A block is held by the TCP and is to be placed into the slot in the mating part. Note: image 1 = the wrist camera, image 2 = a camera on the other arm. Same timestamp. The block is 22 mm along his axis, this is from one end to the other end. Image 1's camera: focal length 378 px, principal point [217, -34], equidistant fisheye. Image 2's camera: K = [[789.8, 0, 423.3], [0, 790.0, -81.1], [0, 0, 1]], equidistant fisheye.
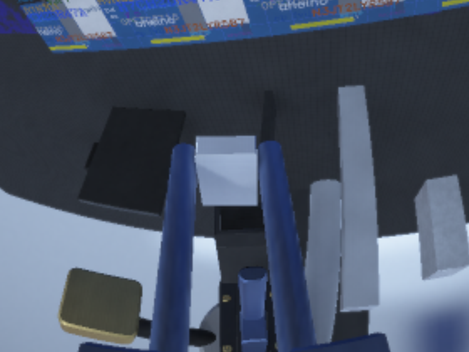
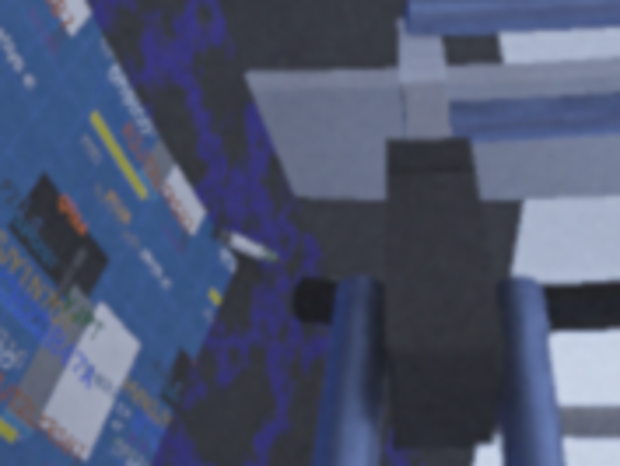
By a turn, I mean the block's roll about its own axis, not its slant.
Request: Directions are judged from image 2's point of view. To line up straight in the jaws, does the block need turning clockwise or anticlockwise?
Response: Clockwise
